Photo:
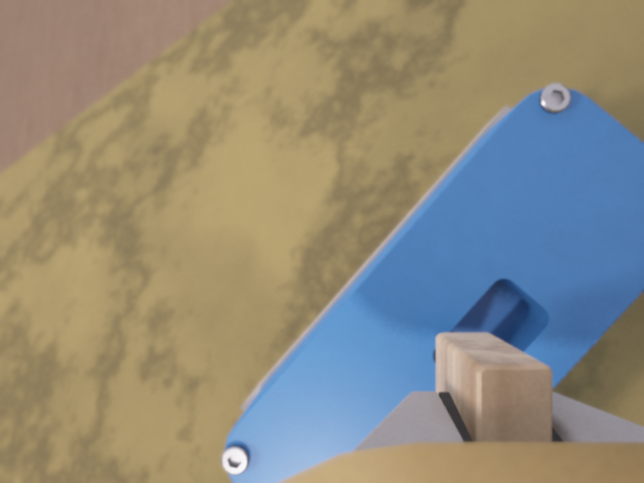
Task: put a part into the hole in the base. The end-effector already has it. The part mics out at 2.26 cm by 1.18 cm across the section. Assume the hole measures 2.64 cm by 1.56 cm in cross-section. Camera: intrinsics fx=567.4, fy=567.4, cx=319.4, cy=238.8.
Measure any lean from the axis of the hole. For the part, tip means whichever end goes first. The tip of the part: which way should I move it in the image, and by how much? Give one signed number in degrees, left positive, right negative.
-6°
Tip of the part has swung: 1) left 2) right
1
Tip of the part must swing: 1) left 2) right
2
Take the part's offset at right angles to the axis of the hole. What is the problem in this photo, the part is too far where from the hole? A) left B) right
A
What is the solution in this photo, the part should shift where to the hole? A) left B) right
B
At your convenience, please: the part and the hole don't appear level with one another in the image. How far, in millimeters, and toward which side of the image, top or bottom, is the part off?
Toward the bottom, 7 mm
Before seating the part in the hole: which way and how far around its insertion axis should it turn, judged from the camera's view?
clockwise 41°
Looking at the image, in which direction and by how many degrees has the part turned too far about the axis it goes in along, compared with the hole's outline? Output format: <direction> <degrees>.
counterclockwise 41
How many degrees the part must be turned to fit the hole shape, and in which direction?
41° clockwise
